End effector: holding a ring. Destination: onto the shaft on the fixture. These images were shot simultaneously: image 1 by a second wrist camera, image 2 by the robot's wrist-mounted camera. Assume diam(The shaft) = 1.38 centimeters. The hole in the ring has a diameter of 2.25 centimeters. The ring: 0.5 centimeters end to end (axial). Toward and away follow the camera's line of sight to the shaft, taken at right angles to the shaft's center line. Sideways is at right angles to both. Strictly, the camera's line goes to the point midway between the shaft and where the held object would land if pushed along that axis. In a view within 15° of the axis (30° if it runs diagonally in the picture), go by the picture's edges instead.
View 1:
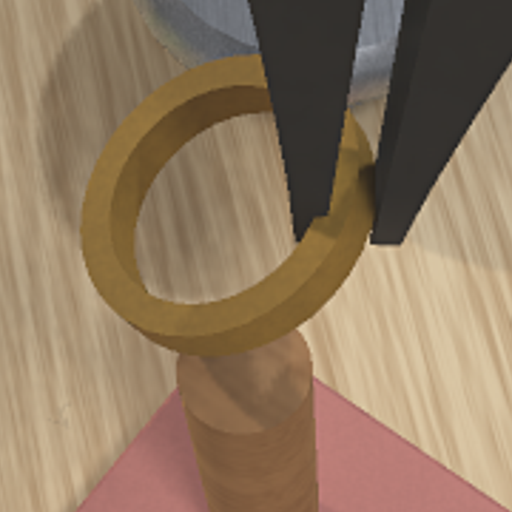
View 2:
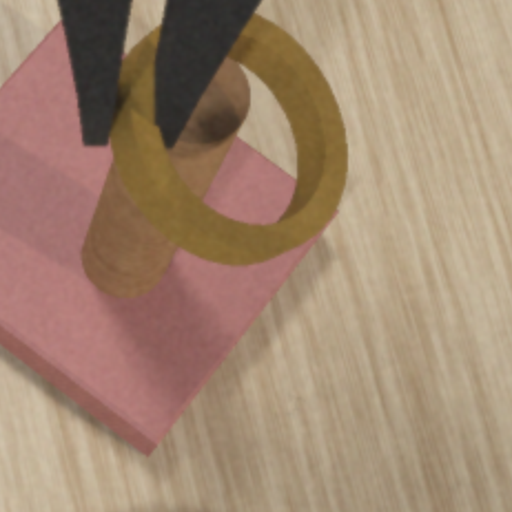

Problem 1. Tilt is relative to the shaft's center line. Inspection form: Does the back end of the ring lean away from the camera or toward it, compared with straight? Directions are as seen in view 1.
The back end leans 5° away from the camera.
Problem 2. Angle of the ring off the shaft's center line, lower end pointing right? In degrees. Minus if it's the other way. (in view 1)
21
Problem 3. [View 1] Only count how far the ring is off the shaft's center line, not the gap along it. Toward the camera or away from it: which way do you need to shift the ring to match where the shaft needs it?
Toward
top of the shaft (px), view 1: (244, 369)
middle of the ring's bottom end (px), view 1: (237, 217)
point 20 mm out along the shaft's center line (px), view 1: (231, 283)
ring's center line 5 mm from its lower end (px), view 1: (214, 193)
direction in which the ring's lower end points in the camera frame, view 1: [0.43, 0.27, 0.86]
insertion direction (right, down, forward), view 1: [0.07, 0.27, 0.96]
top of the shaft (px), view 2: (195, 92)
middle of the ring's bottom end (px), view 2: (217, 144)
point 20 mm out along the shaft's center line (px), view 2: (233, 5)
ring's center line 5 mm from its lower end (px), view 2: (242, 127)
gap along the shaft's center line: 9.9 mm
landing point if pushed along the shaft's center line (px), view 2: (199, 180)
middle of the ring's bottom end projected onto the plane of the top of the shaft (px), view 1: (243, 263)
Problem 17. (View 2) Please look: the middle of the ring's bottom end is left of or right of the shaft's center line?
right
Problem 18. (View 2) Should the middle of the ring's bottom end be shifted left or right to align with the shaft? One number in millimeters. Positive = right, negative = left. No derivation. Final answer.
-4.9
